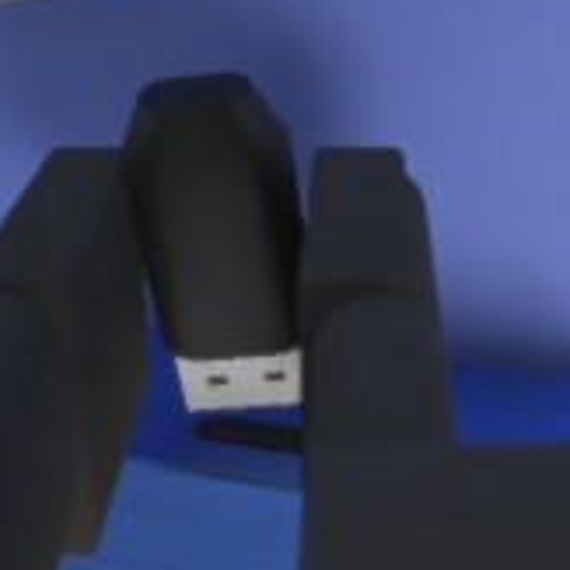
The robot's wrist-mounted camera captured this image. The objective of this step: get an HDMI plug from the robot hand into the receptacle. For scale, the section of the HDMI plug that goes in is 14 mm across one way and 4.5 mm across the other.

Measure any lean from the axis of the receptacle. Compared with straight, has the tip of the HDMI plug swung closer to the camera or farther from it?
farther

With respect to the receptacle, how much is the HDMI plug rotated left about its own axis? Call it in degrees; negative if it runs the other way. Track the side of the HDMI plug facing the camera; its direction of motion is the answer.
-16

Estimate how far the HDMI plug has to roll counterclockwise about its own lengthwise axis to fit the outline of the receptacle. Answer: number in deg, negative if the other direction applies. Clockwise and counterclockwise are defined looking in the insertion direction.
-16

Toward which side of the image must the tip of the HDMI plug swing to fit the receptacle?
Left

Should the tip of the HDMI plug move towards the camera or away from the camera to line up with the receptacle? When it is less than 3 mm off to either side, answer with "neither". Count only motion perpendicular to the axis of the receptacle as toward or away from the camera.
neither
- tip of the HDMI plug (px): (253, 393)
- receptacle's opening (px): (255, 433)
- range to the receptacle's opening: 15.0 cm
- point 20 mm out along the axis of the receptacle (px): (242, 275)
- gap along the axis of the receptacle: 4.8 mm
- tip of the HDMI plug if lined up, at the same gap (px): (252, 397)
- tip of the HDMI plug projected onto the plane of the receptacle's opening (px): (256, 429)
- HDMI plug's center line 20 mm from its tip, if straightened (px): (239, 230)
